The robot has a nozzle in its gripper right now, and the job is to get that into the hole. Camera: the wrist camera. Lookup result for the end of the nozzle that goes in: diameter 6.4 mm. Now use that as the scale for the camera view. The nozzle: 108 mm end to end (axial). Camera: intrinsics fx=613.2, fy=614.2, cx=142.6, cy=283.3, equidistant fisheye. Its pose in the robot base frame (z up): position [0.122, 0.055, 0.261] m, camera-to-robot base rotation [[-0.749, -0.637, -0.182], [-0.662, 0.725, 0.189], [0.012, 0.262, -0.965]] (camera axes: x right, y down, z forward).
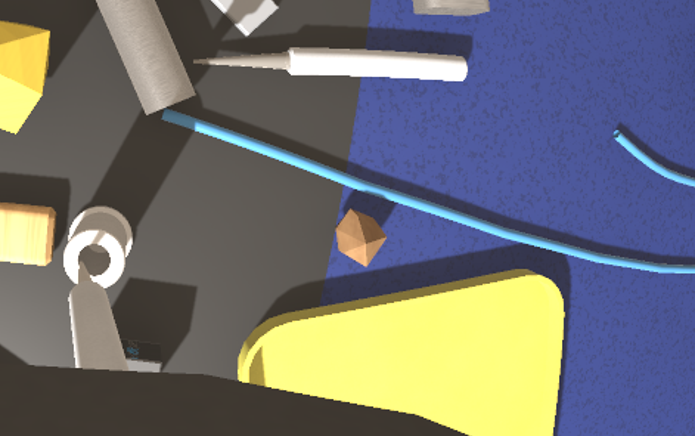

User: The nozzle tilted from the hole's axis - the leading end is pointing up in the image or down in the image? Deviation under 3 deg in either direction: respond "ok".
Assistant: ok
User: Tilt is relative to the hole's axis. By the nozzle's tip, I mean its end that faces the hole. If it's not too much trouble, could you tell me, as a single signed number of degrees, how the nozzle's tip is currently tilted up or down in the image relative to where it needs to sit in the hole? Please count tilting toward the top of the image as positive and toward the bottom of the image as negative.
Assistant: +2°
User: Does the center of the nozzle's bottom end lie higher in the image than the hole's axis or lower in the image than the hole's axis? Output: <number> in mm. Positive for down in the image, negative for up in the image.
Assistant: 0.9
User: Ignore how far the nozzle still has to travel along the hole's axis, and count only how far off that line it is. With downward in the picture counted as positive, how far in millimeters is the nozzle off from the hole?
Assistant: +0.9 mm
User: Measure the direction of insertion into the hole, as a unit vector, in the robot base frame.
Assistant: [0.00, 0.00, -1.00]
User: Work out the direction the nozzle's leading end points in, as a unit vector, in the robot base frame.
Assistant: [0.13, 0.06, -0.99]
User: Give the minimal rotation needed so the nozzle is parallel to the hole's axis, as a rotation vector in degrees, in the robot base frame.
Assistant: [-4, 7, 0]
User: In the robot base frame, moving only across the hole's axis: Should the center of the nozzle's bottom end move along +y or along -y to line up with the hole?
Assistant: -y
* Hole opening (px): [94, 260]
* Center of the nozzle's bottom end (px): [81, 263]
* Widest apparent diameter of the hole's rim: 33 px
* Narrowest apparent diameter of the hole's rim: 32 px
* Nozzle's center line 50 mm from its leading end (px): [91, 317]
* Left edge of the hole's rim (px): [77, 260]
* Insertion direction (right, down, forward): [-0.01, -0.26, 0.97]
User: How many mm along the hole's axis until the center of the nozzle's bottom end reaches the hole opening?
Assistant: Unclear when looking along the axis: probably 0 to 17 mm. A look from the side would help.
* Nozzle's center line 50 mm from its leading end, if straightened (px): [63, 311]
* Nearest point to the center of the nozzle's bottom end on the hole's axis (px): [94, 260]
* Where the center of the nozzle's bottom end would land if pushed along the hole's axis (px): [81, 262]
